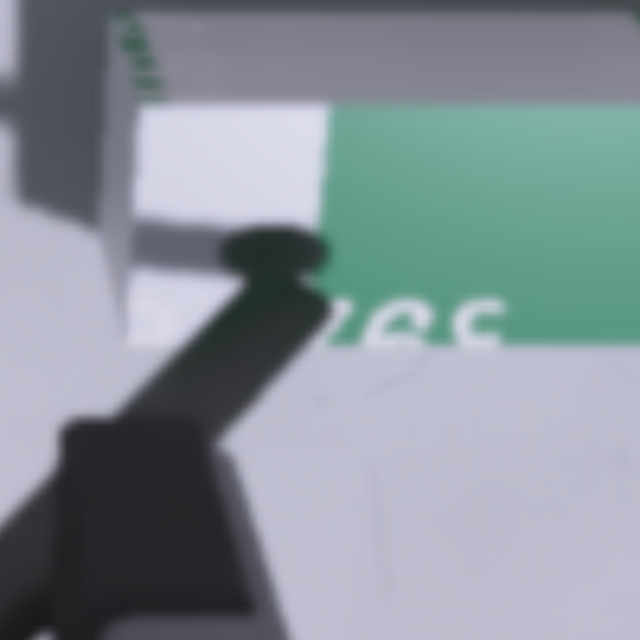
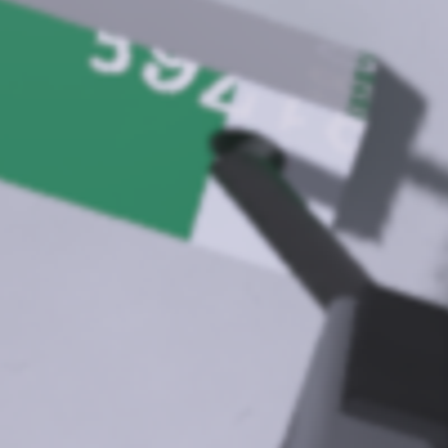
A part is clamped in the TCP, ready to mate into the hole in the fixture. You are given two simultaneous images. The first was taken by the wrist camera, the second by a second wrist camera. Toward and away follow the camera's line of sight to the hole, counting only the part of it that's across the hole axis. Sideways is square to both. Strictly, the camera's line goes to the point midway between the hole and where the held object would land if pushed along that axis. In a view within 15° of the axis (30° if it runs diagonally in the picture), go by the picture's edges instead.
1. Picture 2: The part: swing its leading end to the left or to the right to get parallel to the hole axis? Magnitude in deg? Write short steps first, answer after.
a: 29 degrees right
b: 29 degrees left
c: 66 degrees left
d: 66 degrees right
Leading end at (240, 169)
20 mm back along its center line: (313, 254)
If it were straight, that would be at (215, 238)
The difference has a component of 97.9 px to the right
At about 10.01 px/mm, that's 97.9 / 10.01 = 9.8 mm
Its back end leans asin(9.8 / 20) = 29° that way, so its leading end points to the left
Answer: a
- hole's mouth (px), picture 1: (273, 255)
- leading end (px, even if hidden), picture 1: (288, 300)
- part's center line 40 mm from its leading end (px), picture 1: (76, 521)
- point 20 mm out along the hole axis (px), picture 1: (313, 356)
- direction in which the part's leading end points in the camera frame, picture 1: [0.49, -0.44, 0.75]
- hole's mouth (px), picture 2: (247, 153)
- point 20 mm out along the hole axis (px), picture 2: (224, 219)
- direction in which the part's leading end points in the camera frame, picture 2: [-0.47, -0.53, 0.70]
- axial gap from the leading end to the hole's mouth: 7.4 mm
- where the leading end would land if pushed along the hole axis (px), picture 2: (248, 146)
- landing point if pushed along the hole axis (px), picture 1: (274, 265)
